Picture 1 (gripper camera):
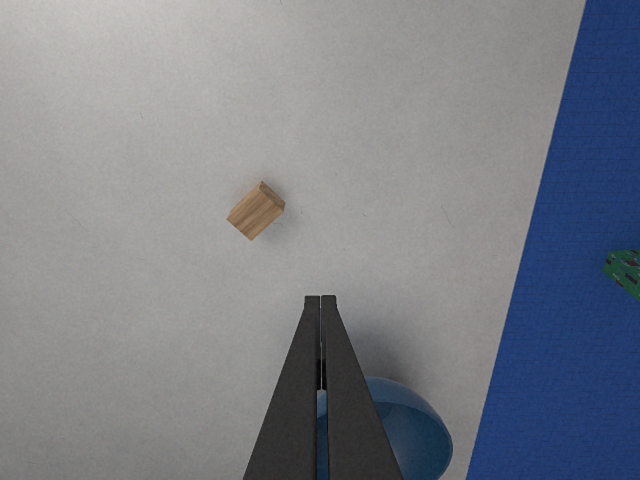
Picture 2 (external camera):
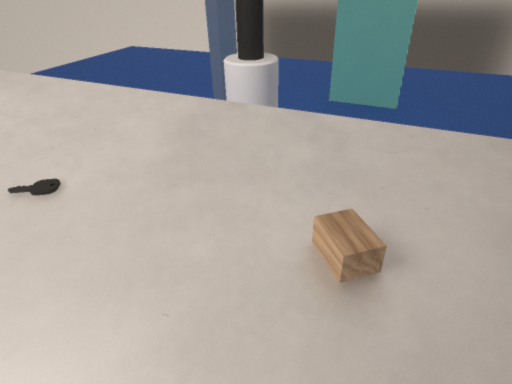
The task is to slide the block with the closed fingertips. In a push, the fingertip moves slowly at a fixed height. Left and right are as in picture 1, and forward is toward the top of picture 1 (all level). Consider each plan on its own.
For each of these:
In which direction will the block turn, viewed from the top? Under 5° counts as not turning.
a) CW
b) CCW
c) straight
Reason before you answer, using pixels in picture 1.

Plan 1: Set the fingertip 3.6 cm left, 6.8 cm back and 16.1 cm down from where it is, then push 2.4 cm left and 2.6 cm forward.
Center of mass: (256, 210)
Path: (276, 258) to (244, 230)
Looking along the push, its line passes 1.8 cm left of the center of mass.
Pushing on the left turns it clockwise.
Answer: a

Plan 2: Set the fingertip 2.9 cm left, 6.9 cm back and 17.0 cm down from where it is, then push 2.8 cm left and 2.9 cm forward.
Center of mass: (256, 210)
Path: (284, 254) to (248, 222)
Looking along the push, its line passes 1.4 cm left of the center of mass.
Pushing on the left turns it clockwise.
Answer: a

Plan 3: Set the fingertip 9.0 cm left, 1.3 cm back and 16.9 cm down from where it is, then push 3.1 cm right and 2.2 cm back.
Center of mass: (256, 210)
Path: (203, 191) to (245, 217)
Looking along the push, its line passes 1.1 cm right of the center of mass.
Pushing on the right turns it counterclockwise.
Answer: b

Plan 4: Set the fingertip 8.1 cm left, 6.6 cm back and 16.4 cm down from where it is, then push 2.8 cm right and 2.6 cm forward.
Center of mass: (256, 210)
Path: (221, 254) to (252, 226)
Looking along the push, its line passes 0.6 cm right of the center of mass.
Pushing on the right turns it counterclockwise.
Answer: b

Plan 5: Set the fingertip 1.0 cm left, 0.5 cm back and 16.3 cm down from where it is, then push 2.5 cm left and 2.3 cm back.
Center of mass: (256, 210)
Path: (305, 183) to (274, 212)
Looking along the push, its line passes 1.0 cm left of the center of mass.
Pushing on the left turns it clockwise.
Answer: a

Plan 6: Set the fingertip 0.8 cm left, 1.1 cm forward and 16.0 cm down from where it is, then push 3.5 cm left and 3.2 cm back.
Center of mass: (256, 210)
Path: (307, 165) to (263, 206)
The line of the push goes through the center of mass.
That leaves almost no lever to turn it.
Answer: c

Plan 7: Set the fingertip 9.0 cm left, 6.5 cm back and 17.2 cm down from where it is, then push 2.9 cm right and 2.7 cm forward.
Center of mass: (256, 210)
Path: (213, 249) to (244, 219)
The line of the push goes through the center of mass.
That leaves almost no lever to turn it.
Answer: c

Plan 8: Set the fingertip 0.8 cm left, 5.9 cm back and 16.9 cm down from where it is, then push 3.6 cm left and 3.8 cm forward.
Center of mass: (256, 210)
Path: (308, 243) to (262, 200)
Looking along the push, its line passes 0.9 cm right of the center of mass.
Pushing on the right turns it counterclockwise.
Answer: b
